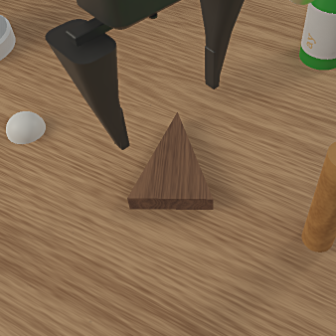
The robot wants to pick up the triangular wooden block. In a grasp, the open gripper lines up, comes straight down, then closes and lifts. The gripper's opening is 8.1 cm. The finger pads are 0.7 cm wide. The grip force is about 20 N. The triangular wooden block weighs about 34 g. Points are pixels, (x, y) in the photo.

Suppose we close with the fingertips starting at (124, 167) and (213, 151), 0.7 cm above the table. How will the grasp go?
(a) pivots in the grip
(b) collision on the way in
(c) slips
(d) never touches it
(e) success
e
